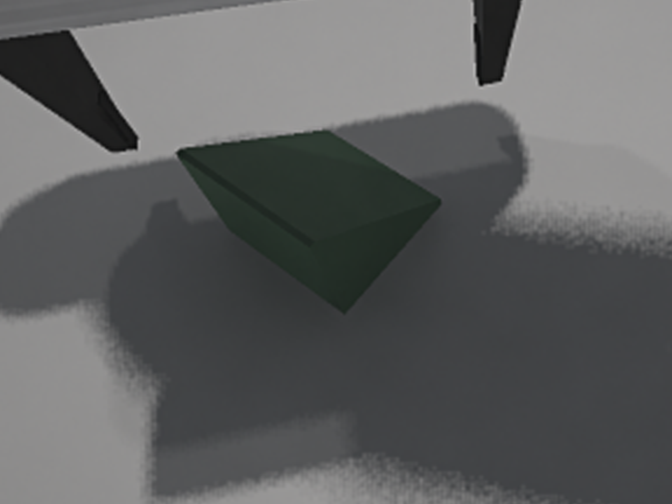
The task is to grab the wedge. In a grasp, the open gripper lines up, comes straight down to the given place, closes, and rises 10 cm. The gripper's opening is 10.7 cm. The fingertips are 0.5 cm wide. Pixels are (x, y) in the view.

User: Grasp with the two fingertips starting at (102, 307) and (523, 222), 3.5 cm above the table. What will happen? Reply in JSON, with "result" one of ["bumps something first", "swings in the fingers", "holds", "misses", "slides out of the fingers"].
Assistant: {"result": "slides out of the fingers"}
